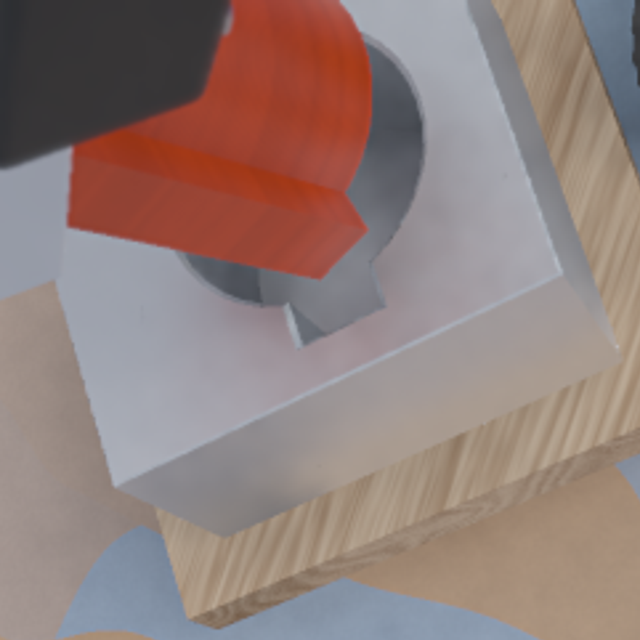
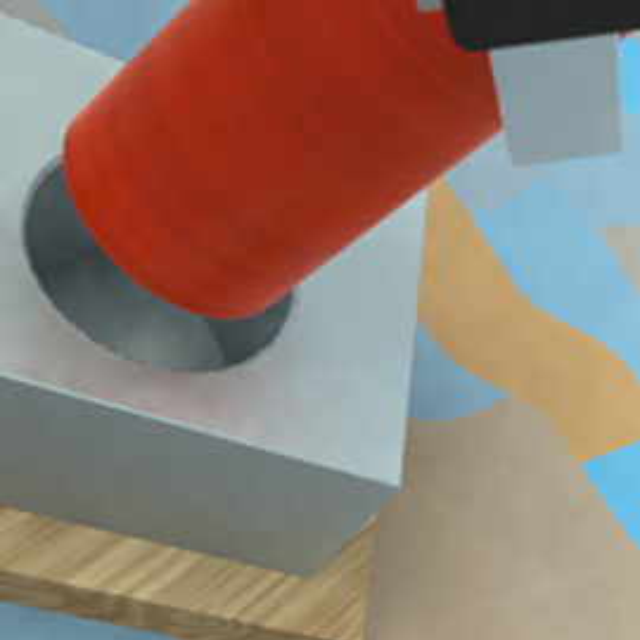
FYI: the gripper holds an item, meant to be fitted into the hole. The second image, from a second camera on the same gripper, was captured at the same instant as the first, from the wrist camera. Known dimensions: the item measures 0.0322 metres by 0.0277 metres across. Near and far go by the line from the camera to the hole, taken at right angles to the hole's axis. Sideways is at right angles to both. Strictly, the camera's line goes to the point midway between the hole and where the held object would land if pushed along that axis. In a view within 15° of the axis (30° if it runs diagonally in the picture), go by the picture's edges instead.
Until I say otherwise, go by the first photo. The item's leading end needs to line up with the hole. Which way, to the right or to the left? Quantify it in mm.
Left, 1.1 mm
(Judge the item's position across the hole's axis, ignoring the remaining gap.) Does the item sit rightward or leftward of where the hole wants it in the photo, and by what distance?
Rightward, 1.1 mm
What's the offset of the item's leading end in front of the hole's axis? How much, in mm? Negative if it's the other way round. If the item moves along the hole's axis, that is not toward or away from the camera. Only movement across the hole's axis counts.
0.0
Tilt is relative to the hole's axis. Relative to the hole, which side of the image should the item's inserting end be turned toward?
Left
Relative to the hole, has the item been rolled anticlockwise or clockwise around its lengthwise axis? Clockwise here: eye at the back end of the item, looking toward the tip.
Anticlockwise
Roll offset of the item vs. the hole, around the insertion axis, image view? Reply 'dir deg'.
ccw 12
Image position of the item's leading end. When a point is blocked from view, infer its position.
x=259, y=120
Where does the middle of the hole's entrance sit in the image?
x=288, y=165
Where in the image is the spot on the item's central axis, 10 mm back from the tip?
x=200, y=101
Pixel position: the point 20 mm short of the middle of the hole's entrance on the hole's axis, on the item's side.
x=213, y=87
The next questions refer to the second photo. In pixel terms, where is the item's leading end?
x=183, y=206
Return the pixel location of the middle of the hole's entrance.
x=167, y=253
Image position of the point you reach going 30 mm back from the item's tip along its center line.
x=353, y=60
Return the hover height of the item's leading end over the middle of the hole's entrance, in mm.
10.1 mm
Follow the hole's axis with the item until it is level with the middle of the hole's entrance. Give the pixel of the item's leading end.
x=158, y=253
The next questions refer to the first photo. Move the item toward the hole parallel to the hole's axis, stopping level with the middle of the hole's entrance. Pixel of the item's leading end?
x=295, y=158
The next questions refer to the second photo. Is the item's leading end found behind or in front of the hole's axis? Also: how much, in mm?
In front, 0.6 mm
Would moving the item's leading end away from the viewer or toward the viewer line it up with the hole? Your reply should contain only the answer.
Away
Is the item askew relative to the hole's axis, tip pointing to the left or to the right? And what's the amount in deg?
Left, 15°
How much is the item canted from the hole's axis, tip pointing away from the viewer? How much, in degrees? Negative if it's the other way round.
-8
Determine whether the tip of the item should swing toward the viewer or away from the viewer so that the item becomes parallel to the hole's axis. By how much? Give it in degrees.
Away, 8°
